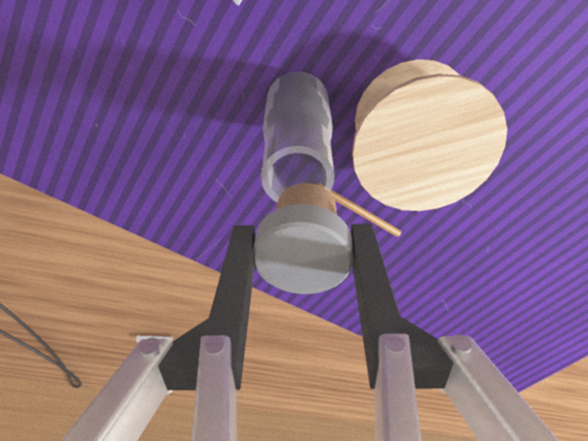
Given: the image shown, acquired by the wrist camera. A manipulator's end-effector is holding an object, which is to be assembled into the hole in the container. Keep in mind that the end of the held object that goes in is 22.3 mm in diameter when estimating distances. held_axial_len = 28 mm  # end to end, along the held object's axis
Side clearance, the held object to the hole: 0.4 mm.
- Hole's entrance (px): [297, 178]
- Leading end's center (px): [306, 207]
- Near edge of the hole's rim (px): [297, 152]
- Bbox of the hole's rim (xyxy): [268, 153, 326, 202]
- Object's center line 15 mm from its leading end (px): [304, 234]
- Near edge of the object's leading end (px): [306, 183]
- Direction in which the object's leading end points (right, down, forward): [0.07, -0.64, 0.77]
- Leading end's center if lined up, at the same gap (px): [297, 207]
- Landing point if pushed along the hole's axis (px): [305, 177]
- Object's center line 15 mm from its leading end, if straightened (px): [307, 233]
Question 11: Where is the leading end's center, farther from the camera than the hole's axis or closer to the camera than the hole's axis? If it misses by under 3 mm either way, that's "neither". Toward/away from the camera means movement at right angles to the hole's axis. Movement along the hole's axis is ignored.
neither
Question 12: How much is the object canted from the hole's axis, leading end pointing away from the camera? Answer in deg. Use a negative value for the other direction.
-2
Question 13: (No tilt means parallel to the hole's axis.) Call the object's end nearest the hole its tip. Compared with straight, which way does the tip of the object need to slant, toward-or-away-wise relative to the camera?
Away from the camera
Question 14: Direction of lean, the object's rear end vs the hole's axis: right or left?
Left
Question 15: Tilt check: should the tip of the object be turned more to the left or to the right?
left
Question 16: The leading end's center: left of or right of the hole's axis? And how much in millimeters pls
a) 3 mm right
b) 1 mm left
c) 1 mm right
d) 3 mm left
a
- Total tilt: 4°
